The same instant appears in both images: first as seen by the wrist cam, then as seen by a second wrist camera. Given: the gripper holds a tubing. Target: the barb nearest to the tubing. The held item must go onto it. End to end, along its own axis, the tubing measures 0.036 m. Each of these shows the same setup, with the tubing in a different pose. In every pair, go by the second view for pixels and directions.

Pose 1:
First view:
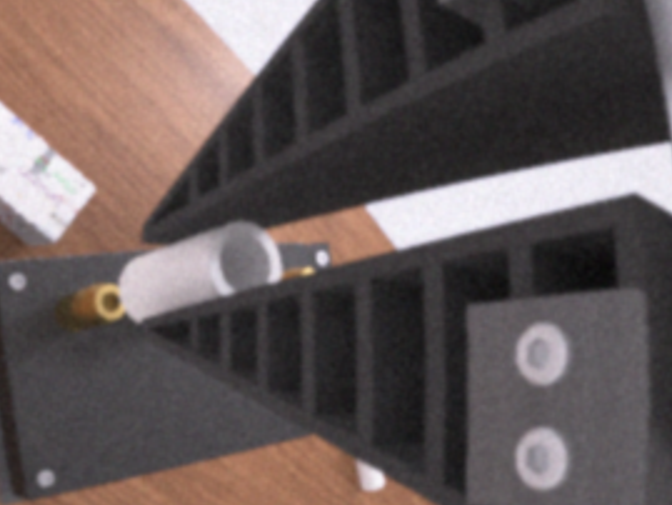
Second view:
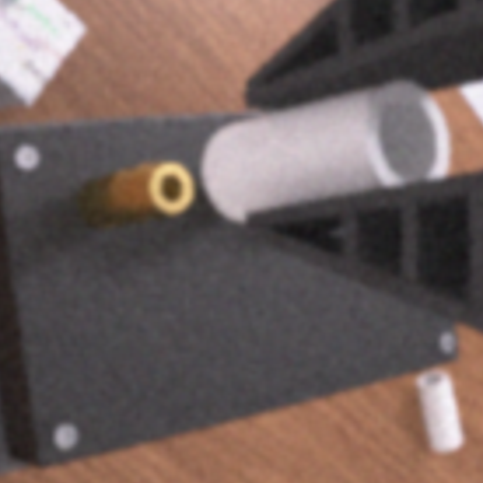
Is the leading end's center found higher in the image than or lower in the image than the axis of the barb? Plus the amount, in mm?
0 mm
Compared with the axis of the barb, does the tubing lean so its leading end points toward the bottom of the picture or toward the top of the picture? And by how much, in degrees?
0°
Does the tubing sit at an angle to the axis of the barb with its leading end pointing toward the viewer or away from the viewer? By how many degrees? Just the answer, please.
0°

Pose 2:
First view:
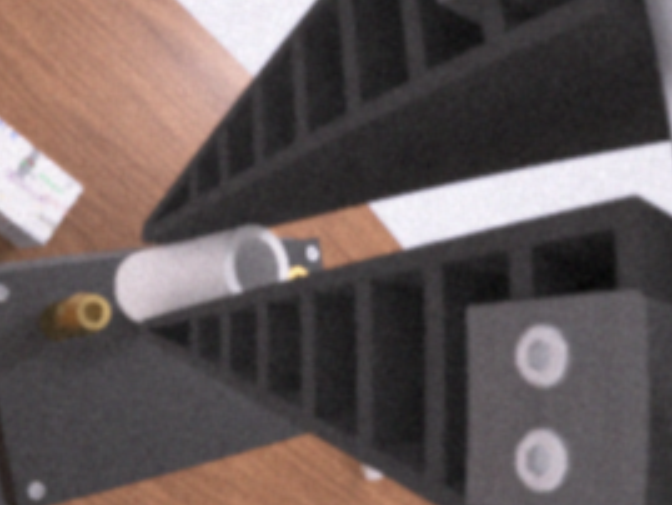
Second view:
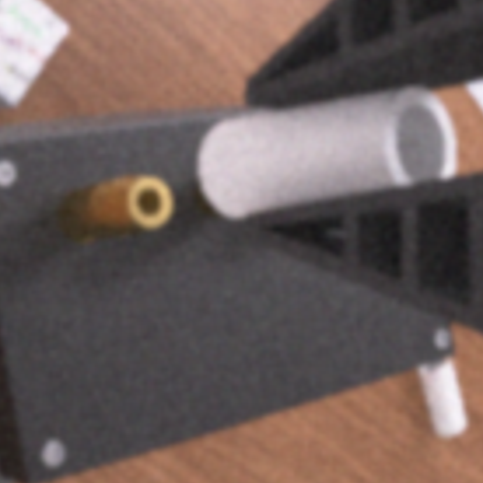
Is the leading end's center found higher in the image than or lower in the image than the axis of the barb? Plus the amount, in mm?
Higher, 2 mm
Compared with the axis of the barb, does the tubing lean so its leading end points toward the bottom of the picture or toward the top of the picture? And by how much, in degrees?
Up, 3°
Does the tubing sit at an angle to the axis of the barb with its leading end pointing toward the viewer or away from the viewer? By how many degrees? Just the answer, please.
Toward, 6°
